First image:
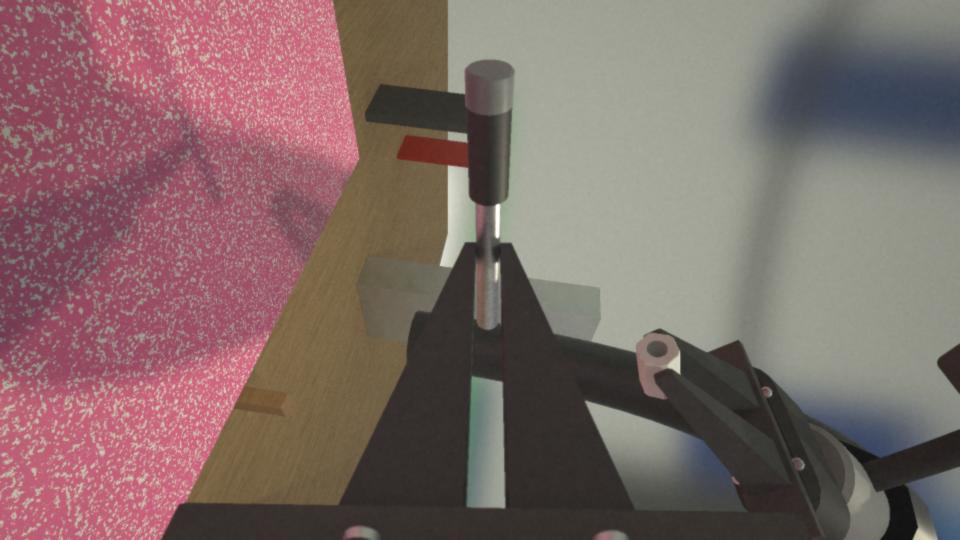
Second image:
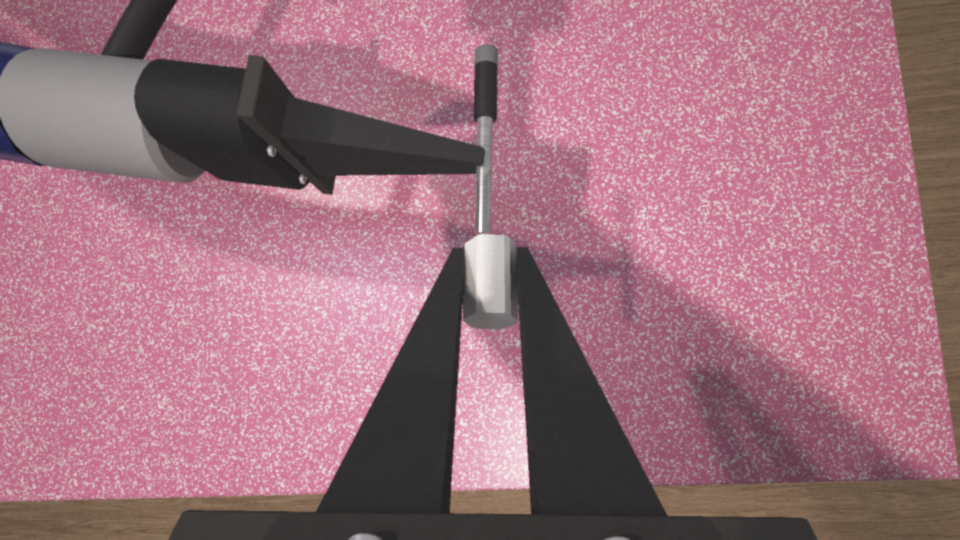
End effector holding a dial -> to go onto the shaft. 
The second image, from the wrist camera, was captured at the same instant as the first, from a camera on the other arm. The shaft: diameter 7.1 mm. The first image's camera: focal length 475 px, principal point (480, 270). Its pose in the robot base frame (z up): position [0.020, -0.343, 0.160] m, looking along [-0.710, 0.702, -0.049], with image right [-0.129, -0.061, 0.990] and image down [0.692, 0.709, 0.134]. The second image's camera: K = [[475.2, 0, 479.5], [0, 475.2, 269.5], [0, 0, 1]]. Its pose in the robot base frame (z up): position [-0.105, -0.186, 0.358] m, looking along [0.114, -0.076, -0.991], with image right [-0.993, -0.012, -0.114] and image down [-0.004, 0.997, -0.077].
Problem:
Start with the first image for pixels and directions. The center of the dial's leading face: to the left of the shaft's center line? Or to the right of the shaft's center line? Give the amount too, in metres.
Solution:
0.0592 m right
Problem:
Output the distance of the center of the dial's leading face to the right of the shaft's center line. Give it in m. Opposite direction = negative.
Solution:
0.0592
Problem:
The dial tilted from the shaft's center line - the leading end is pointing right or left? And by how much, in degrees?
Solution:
16° left
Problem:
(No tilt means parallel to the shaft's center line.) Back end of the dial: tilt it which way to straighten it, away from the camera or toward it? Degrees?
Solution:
Toward the camera, 5°
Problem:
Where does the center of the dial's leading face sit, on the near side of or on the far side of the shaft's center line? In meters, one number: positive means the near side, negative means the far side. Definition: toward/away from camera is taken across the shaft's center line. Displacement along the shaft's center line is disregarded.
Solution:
-0.0200
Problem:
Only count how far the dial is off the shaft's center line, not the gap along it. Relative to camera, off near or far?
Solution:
Far
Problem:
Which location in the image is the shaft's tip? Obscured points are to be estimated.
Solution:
(487, 321)
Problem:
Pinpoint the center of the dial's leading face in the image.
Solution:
(657, 348)
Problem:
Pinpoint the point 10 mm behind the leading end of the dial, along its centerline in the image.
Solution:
(658, 363)
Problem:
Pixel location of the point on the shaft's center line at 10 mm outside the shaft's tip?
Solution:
(487, 339)
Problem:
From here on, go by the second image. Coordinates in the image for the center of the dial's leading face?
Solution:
(490, 245)
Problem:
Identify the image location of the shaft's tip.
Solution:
(482, 233)
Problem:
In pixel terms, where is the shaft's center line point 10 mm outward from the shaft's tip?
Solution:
(482, 256)
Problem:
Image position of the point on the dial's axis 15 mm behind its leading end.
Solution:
(490, 292)
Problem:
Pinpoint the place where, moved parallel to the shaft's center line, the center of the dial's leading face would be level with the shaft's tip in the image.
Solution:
(491, 188)
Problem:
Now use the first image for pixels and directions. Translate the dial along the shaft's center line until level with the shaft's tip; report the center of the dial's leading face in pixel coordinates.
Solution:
(670, 318)
